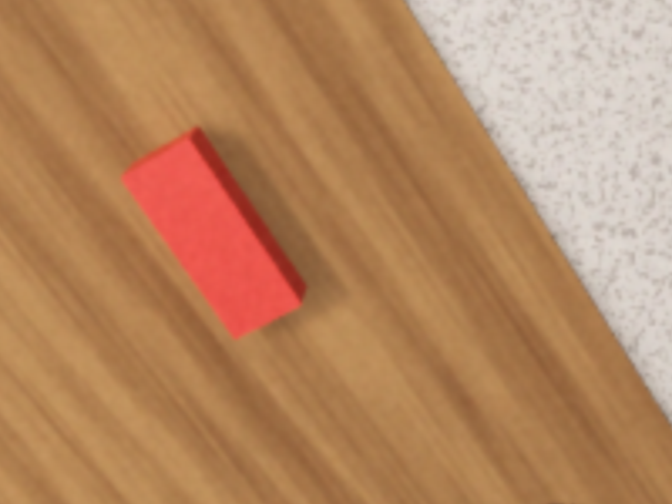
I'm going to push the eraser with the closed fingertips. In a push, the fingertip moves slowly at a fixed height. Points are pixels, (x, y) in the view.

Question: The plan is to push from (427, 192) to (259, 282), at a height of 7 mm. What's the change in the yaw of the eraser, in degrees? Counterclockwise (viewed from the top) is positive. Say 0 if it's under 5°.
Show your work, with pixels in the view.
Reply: In the view, it goes mostly left.
The center of mass is at (217, 234).
The push's line passes below the center of mass.
Pushing left, below the center of mass, turns it clockwise.
Answer: -31
